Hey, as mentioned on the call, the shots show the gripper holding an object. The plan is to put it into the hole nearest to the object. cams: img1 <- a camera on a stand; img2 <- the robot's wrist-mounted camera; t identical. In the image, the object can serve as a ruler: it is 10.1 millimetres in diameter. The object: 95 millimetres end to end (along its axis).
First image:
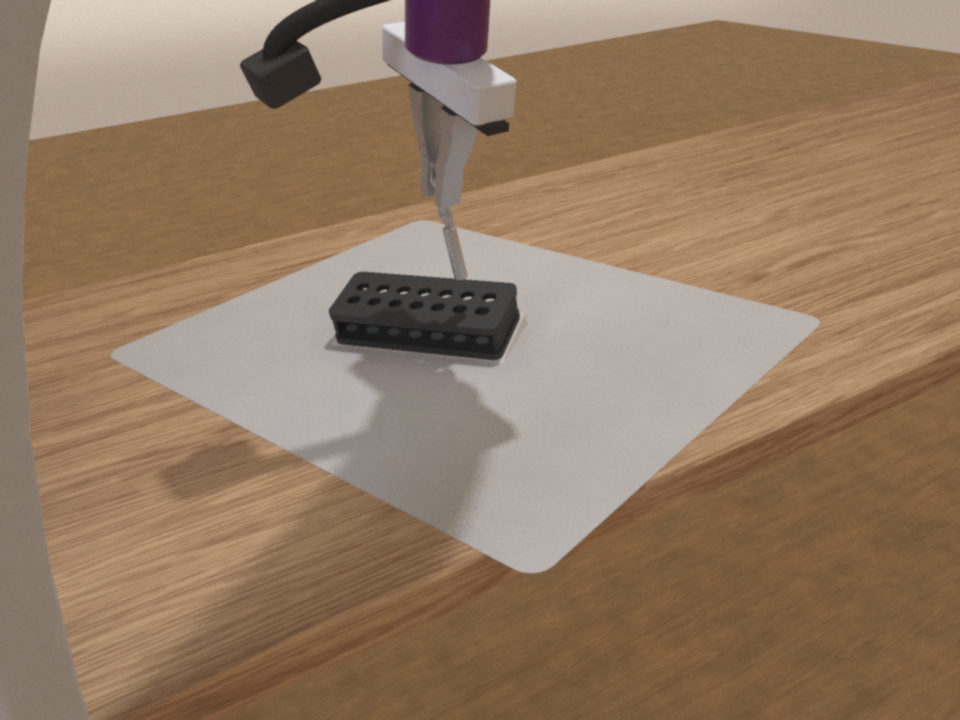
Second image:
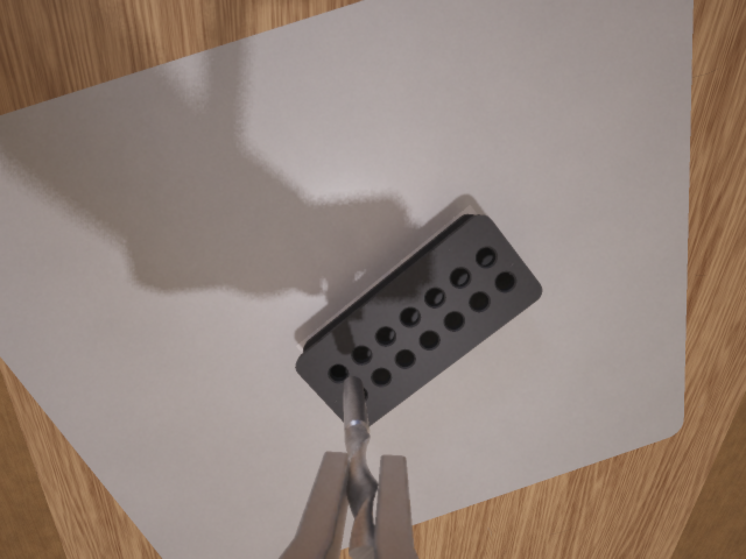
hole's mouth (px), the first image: [459, 308]
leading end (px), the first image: [461, 277]
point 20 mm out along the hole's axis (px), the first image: [455, 286]
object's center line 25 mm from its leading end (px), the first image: [454, 248]
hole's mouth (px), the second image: [361, 355]
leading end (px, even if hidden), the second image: [352, 384]
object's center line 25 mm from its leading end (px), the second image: [355, 410]
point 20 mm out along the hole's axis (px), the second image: [360, 370]
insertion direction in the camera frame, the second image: [0.00, -0.19, 0.98]
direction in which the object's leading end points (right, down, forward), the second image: [-0.10, -0.16, 0.98]
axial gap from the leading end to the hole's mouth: 28 mm
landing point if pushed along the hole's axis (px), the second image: [355, 361]
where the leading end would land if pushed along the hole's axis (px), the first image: [466, 308]
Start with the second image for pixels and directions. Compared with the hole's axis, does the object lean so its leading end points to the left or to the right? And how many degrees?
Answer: 5 deg left
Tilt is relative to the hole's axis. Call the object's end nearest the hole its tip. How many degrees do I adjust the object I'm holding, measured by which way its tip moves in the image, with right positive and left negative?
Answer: 5°
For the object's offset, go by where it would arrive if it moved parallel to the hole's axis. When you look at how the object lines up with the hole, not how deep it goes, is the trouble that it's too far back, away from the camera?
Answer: Yes
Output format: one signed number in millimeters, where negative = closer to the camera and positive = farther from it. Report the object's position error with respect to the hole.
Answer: 4
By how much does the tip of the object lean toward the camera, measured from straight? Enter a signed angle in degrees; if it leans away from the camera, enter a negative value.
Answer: -2°
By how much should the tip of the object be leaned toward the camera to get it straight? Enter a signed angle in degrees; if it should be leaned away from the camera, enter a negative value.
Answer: 2°
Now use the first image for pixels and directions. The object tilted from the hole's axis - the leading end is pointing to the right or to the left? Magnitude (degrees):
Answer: 4 deg right
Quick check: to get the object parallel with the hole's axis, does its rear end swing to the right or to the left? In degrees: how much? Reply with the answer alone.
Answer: 4 deg right
